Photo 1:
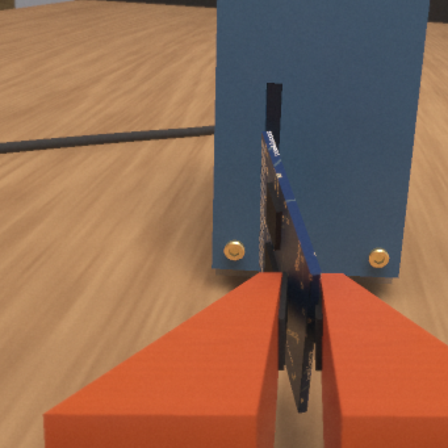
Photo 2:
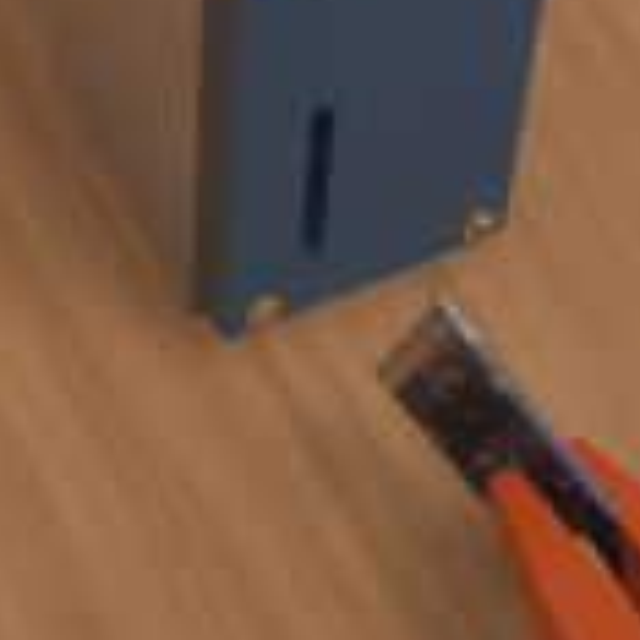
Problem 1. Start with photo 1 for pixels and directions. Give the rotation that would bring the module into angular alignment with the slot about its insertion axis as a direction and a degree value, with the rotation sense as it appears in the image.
clockwise 2.6 deg
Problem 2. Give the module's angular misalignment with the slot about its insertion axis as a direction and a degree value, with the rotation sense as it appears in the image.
anticlockwise 2.6 deg
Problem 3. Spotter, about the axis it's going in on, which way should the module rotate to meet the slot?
Clockwise
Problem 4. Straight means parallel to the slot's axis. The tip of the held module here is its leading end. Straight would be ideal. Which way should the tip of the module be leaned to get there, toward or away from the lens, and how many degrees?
Away from the lens, 17.9°
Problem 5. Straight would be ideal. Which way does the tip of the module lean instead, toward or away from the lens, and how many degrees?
Toward the lens, 17.9°
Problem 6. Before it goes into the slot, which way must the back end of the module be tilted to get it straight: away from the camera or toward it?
The back end must be tilted 17.9° toward the camera.
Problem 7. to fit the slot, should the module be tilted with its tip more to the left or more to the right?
right
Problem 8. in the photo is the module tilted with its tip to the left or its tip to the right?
left
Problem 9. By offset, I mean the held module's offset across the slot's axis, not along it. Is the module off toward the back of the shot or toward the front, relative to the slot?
Toward the back
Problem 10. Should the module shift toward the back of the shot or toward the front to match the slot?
Toward the front
